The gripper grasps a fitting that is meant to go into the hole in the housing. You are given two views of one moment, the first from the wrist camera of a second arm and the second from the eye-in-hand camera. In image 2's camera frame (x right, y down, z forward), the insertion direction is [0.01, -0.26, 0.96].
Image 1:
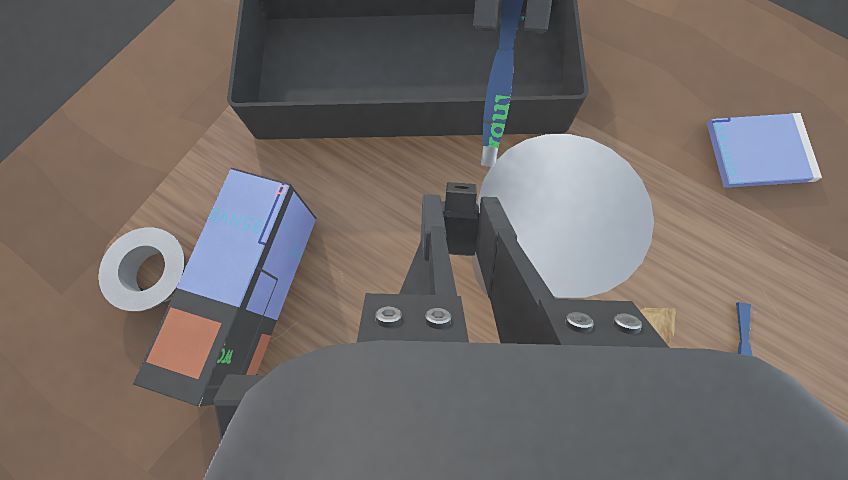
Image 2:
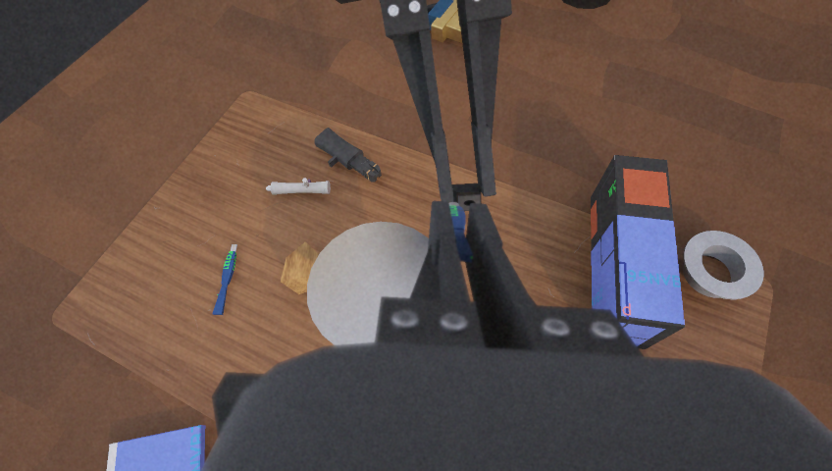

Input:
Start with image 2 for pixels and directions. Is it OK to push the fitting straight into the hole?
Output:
Not yet. Swing the fitting's back end 2 degrees right and 5 degrees toward the top of the picture, pivoting on its tip. Roll it 7 degrees counterclockwise, as seen from its back end. Shift the fitting 7.6 mm right and 1.2 mm toward the bottom of the picture. Then push it straight in.
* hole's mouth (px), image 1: (461,187)
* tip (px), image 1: (487,165)
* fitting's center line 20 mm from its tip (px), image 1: (497,99)
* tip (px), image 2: (453,204)
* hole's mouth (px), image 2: (469,203)
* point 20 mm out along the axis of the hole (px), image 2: (474,212)
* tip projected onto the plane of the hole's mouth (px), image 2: (452,200)
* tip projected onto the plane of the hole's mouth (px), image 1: (484,190)

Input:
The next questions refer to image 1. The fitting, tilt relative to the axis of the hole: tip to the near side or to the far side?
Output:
near side

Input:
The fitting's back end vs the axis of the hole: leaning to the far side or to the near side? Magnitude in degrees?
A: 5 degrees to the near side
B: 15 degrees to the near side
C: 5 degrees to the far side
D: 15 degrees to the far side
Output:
C
